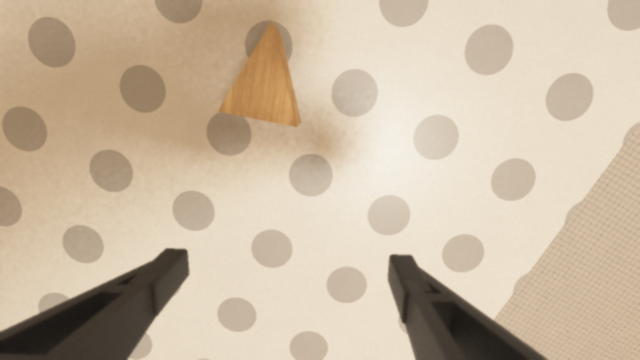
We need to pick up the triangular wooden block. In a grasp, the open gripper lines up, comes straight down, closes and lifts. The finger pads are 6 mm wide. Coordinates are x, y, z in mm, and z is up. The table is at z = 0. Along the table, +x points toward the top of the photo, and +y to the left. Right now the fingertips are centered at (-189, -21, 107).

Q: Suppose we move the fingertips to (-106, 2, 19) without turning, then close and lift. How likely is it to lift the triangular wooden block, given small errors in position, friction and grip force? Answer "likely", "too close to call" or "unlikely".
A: likely
